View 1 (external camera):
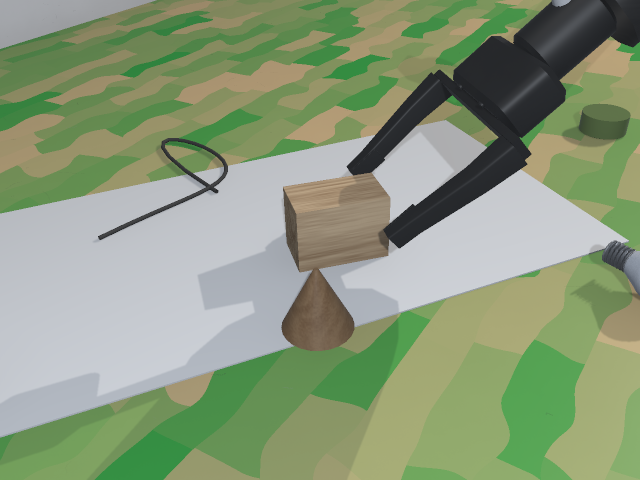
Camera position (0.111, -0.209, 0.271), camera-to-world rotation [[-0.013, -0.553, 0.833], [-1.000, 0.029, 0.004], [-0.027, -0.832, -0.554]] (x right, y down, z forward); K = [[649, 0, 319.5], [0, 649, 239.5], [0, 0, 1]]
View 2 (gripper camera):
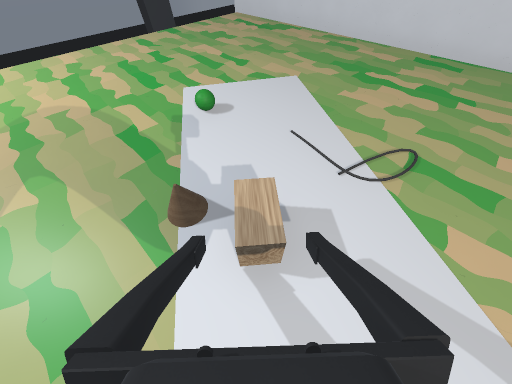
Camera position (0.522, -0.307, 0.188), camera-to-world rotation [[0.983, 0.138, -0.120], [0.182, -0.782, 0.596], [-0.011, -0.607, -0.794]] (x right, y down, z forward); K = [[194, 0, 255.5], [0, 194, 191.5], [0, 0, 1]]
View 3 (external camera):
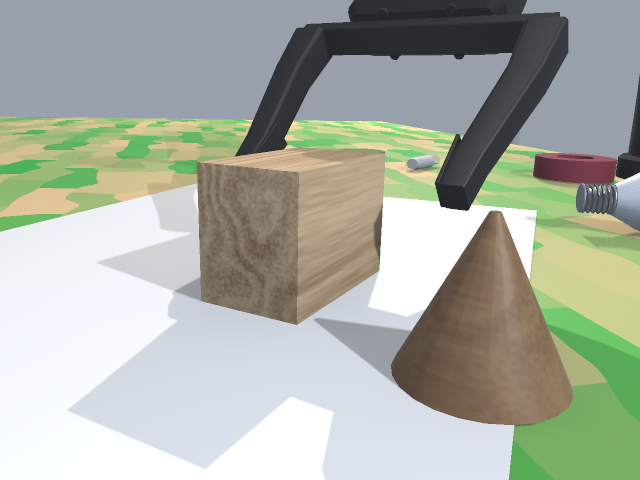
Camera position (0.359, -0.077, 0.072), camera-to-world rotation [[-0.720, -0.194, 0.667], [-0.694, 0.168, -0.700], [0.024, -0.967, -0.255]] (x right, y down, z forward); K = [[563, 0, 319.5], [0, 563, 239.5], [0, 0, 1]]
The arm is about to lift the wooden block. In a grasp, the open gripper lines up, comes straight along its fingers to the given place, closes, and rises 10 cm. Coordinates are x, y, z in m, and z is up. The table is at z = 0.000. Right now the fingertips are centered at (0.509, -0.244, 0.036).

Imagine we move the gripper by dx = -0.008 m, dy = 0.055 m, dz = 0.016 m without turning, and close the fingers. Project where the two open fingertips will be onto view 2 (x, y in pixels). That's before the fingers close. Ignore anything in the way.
(213, 179) and (301, 176)

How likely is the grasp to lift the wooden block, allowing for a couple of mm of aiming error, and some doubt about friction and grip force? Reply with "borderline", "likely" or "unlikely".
borderline

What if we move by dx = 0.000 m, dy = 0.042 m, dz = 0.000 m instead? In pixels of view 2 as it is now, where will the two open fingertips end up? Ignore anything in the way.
(220, 201) and (307, 198)
